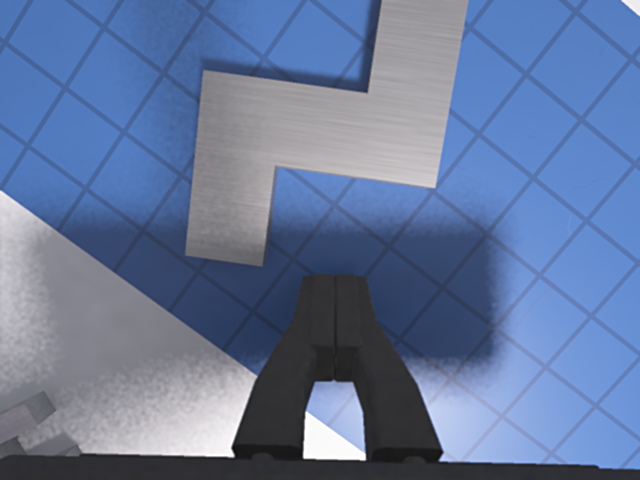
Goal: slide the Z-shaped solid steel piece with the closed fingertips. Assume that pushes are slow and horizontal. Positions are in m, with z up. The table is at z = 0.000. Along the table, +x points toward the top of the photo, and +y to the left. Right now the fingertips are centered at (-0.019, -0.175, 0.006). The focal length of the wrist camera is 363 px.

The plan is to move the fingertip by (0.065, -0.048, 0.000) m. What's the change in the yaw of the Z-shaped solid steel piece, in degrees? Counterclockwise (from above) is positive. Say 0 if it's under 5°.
26
